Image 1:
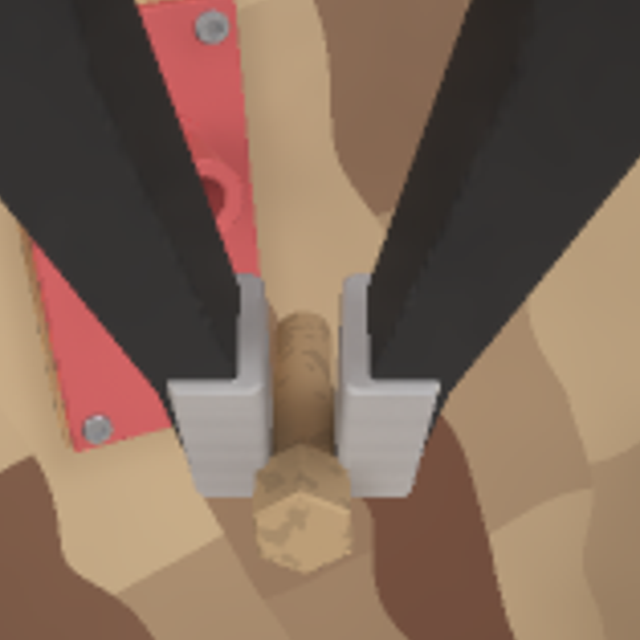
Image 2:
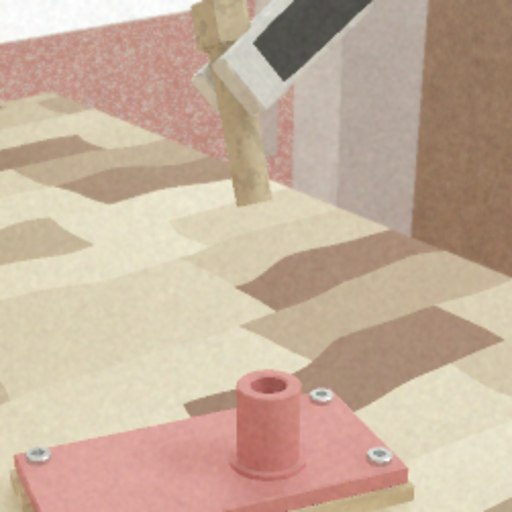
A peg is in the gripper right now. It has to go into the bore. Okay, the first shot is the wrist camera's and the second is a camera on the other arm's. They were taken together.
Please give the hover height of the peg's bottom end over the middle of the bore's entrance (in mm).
46.3 mm
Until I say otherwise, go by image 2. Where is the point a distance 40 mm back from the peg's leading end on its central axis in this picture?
(220, 15)
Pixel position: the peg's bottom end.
(254, 203)
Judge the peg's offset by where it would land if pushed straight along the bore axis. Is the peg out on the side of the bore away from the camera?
No
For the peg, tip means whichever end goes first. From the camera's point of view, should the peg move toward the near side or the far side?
Toward the far side.
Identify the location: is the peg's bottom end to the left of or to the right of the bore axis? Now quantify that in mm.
left, 3.3 mm
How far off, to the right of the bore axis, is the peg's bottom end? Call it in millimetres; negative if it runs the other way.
-3.3
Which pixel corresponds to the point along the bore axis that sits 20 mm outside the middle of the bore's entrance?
(268, 308)
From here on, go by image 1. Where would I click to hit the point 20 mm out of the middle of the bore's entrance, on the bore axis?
(237, 244)
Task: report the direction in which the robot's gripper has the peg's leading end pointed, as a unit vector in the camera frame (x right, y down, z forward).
[0.01, -0.62, 0.78]
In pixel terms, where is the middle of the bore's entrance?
(201, 202)
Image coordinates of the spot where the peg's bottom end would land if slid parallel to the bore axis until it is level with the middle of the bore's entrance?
(208, 221)
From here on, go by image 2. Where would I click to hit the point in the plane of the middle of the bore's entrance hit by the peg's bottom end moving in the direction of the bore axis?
(255, 388)
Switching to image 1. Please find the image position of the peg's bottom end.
(303, 335)
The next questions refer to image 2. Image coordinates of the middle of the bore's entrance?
(268, 383)
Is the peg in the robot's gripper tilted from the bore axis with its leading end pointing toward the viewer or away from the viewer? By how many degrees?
toward, 19°
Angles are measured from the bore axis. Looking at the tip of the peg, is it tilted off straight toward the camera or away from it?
Toward
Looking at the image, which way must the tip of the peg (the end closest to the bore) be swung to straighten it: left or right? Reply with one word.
left
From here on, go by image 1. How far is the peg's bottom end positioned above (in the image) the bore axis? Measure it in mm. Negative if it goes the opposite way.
-3.8
